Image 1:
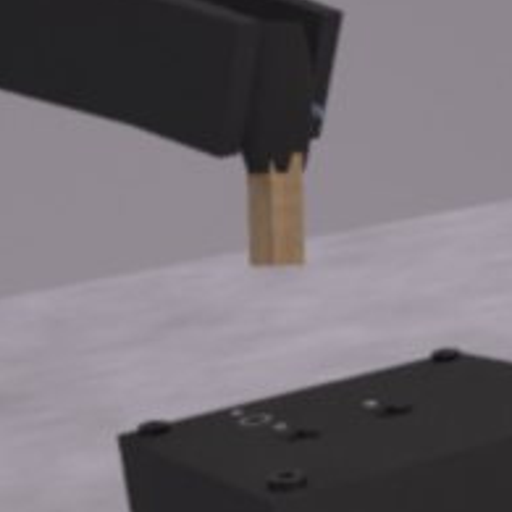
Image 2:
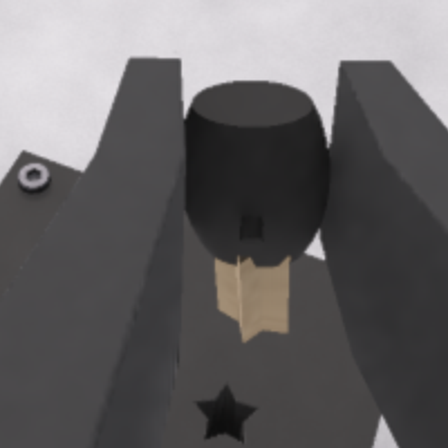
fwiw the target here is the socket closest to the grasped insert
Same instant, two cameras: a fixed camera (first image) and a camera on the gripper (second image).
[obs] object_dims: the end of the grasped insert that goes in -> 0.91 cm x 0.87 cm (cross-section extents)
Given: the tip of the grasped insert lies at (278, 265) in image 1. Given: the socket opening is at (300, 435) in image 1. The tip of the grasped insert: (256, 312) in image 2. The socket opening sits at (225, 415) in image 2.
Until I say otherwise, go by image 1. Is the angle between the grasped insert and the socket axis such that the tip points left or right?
Left
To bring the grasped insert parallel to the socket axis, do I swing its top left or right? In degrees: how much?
Left, 6.2°
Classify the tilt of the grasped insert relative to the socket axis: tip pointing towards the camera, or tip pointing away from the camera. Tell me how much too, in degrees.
Towards, 3.4°
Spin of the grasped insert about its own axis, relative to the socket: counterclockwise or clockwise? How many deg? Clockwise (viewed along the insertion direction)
Counterclockwise, 16.9°
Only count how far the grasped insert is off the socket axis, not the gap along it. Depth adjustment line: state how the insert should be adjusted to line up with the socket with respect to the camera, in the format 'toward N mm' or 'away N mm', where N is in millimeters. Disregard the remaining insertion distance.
away 2.3 mm
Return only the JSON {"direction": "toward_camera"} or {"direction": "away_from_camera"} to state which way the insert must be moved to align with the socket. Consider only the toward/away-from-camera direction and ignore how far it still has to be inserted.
{"direction": "away_from_camera"}
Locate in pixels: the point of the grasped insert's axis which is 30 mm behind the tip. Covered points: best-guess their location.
(273, 77)
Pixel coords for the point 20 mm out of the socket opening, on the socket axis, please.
(285, 321)
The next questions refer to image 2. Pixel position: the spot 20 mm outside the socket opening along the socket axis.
(237, 358)
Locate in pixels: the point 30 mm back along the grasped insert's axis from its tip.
(253, 160)
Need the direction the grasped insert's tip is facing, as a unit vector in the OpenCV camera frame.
[0.08, 0.68, 0.73]
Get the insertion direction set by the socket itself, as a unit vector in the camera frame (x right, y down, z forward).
[-0.04, 0.65, 0.76]
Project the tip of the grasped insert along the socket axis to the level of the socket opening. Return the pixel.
(235, 404)
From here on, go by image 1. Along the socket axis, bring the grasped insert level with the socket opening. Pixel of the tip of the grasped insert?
(302, 438)
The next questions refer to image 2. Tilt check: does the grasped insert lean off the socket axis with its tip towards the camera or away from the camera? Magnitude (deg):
Towards, 0.7°
